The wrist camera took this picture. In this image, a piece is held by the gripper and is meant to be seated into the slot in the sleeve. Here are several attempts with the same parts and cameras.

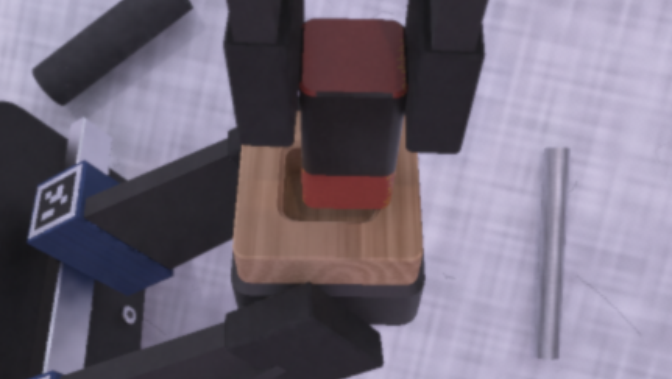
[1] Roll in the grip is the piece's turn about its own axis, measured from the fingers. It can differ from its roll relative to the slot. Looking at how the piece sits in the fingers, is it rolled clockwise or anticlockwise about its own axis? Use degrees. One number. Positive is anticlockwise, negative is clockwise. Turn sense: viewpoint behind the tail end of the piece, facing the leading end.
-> 2

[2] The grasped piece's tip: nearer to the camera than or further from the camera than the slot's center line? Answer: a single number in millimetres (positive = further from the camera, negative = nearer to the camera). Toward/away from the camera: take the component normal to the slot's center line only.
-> -0.1

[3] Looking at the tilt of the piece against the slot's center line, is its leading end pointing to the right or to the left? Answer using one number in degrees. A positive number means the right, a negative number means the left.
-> -1
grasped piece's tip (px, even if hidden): (346,174)

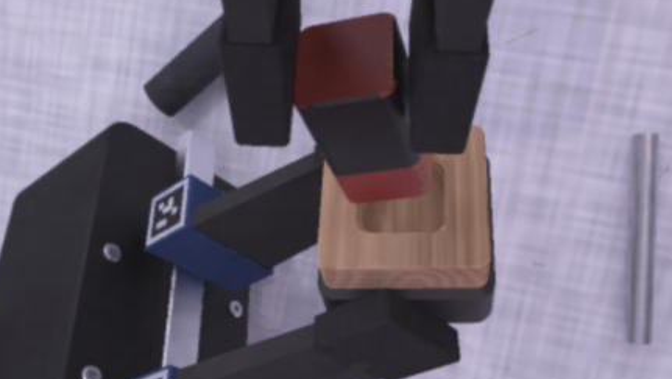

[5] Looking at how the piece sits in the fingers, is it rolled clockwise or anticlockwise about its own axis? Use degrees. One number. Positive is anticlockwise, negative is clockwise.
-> 1

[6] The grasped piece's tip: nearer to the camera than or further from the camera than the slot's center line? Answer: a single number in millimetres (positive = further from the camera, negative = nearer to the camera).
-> -2.8

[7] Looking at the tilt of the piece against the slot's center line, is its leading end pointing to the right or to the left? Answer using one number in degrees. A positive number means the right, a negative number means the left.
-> 9
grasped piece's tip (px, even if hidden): (388,163)

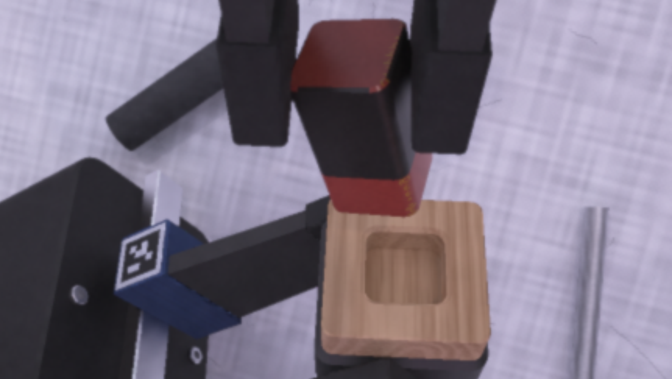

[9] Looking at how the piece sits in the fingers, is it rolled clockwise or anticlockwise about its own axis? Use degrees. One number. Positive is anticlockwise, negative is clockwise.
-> -13

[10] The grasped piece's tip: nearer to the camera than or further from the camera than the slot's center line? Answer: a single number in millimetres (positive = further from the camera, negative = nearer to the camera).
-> 2.0

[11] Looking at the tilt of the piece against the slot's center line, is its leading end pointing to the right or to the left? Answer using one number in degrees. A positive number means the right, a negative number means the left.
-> 15
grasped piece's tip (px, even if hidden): (383,182)

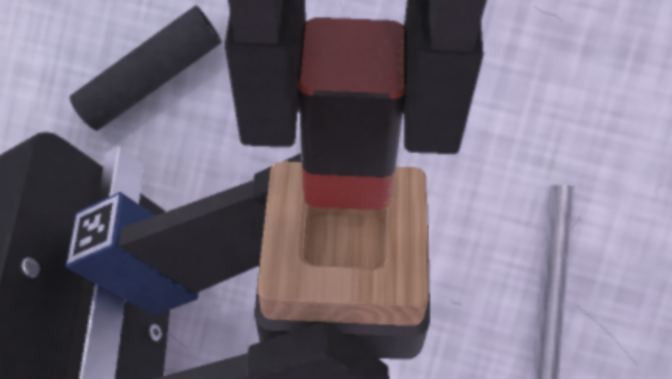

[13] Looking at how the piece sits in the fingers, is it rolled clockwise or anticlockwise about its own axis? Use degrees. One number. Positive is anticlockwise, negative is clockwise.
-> 0

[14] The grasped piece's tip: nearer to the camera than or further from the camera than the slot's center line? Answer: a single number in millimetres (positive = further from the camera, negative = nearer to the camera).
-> 0.0

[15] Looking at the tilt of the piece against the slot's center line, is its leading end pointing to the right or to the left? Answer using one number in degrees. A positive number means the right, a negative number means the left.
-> 0
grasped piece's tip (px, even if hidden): (348,174)

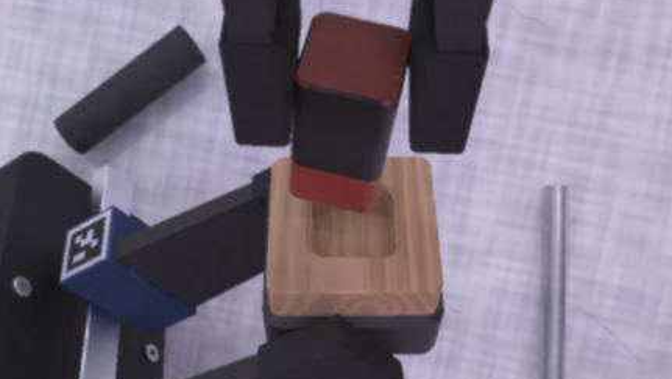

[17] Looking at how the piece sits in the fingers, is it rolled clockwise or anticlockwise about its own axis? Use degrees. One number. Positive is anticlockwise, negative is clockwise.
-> -10

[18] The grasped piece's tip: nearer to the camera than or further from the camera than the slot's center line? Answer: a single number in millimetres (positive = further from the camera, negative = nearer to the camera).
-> -0.1

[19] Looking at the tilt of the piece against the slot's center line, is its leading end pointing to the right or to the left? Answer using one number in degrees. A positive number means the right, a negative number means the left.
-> -4
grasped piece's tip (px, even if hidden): (338,171)

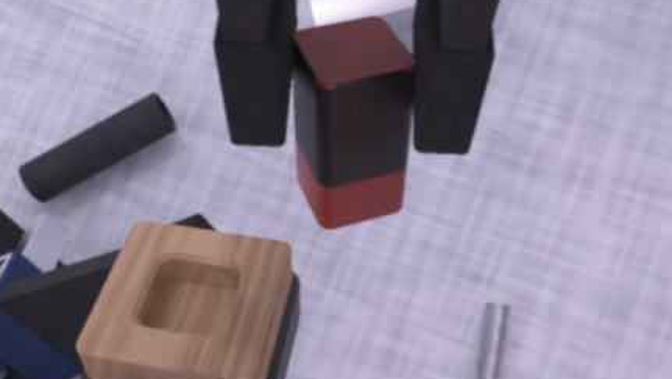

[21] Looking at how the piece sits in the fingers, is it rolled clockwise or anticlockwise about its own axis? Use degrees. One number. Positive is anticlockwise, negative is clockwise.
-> 22

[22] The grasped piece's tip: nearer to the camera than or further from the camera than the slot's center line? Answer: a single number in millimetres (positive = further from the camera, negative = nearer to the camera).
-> 4.7

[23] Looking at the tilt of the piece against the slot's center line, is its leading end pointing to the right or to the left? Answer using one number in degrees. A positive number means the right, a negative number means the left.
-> 2
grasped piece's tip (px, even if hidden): (349,193)
